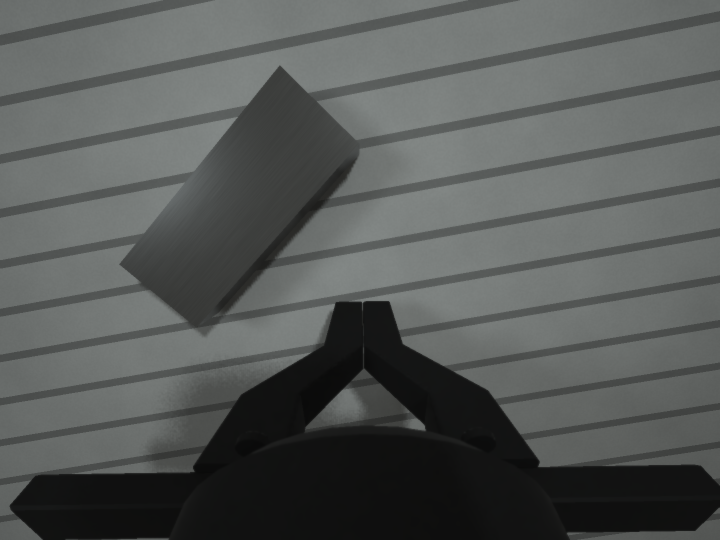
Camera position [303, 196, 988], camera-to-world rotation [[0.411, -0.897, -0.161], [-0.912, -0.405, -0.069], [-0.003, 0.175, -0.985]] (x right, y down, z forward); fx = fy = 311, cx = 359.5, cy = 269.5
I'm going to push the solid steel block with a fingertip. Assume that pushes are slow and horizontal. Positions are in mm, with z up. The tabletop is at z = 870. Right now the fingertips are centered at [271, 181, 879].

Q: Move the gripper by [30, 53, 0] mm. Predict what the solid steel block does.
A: It slides, and turns counterclockwise by about 35° (seen from above).
